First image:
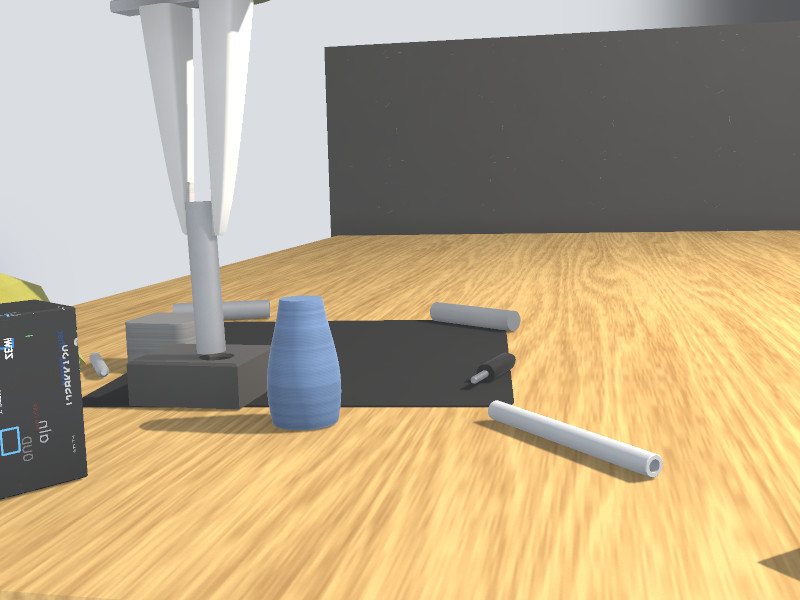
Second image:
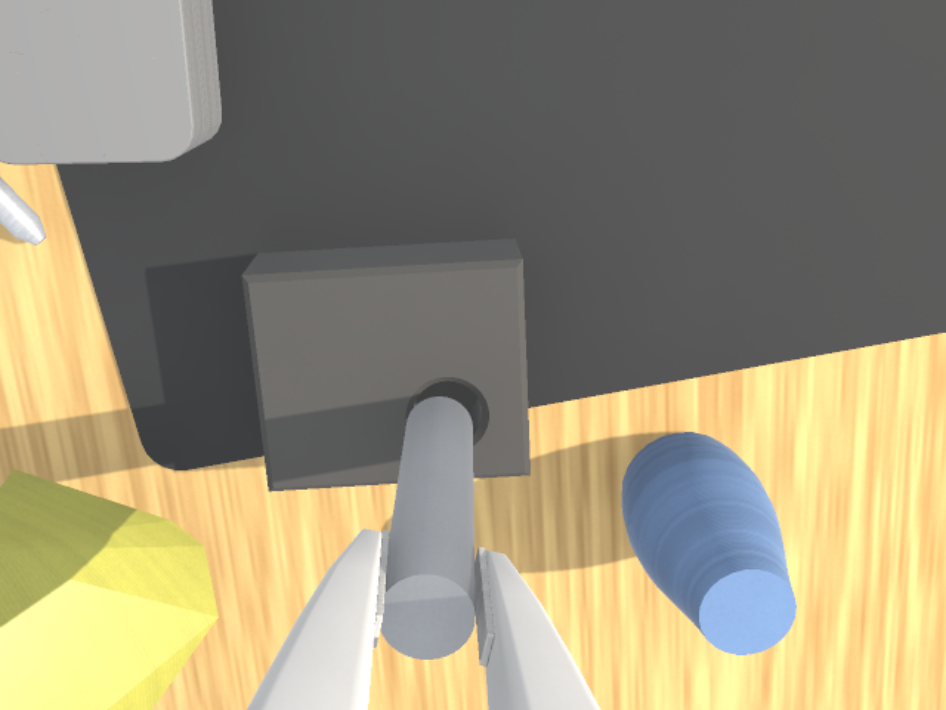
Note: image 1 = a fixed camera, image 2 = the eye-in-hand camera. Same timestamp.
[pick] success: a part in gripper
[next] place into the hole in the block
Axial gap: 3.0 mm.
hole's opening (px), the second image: (447, 416)
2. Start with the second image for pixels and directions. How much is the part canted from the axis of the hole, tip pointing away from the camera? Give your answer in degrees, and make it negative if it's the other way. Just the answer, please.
0
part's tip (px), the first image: (211, 351)
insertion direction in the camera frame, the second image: [-0.04, -0.31, 0.95]
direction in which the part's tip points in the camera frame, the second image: [-0.01, -0.30, 0.95]
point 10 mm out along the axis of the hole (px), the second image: (448, 433)
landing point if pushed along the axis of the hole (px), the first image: (211, 357)
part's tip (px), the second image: (439, 427)
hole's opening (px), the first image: (216, 356)
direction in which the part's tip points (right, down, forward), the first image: [0.05, 0.99, 0.12]
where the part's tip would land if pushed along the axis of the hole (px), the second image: (439, 422)
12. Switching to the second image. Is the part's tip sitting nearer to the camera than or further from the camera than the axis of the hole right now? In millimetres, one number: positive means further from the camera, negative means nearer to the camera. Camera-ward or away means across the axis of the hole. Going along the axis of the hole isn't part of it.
1.5
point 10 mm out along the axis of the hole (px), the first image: (215, 337)
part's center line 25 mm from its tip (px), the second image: (436, 473)
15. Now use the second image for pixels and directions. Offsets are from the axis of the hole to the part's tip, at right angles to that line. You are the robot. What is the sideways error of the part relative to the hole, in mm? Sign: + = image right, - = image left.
-1.9 mm
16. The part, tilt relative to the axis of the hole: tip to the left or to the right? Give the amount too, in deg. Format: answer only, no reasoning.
right, 2 degrees
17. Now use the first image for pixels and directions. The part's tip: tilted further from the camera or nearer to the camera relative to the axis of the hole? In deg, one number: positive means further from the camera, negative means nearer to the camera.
-1
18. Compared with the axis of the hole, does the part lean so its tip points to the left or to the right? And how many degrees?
right, 1 degree
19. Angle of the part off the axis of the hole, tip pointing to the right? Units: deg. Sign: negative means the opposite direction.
1
